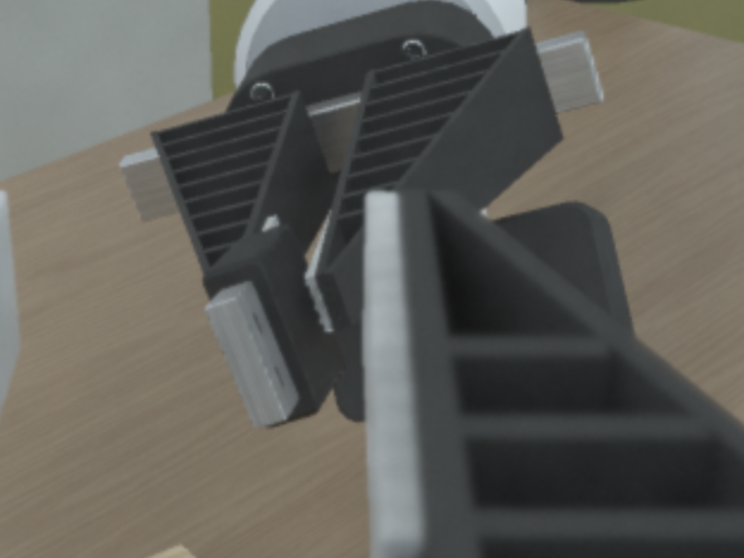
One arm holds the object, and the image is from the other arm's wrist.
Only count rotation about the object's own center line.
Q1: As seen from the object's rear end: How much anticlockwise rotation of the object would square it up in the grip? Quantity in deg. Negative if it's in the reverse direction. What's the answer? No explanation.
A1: 4.5
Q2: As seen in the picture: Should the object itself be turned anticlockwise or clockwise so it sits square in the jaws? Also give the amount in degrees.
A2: 4.5 deg clockwise
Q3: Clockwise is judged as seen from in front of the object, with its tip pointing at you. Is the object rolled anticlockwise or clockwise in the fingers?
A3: anticlockwise
